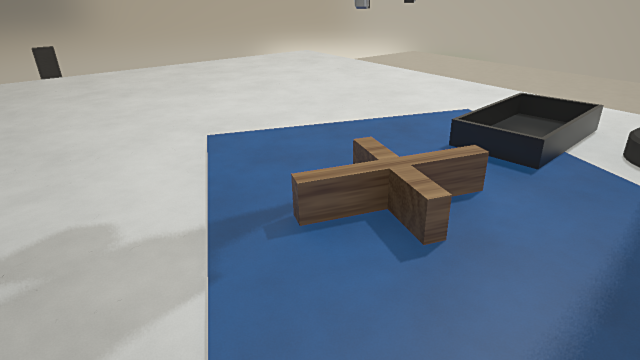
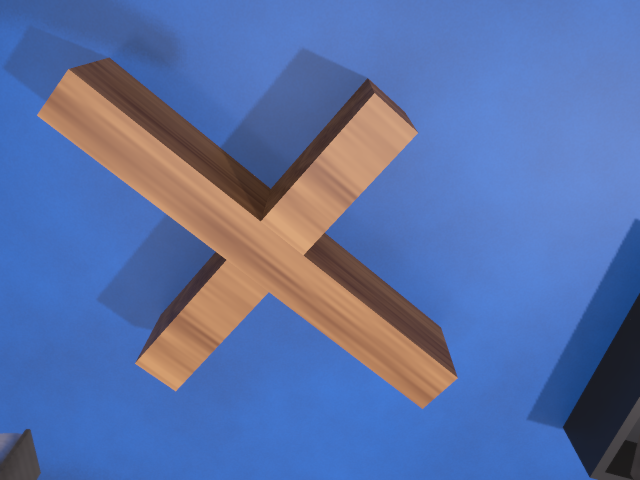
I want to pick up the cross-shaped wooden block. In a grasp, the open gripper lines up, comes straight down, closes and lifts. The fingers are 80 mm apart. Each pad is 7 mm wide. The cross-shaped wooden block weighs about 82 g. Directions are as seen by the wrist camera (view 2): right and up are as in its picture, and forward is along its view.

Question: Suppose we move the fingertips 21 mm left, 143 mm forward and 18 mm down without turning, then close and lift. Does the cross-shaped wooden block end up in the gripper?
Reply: No

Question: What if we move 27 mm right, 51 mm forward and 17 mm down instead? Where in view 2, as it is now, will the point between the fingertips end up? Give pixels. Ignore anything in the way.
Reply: (451, 446)

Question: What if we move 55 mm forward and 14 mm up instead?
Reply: (327, 304)

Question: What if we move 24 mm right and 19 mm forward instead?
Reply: (477, 410)

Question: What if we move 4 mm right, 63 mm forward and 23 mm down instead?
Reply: (343, 453)
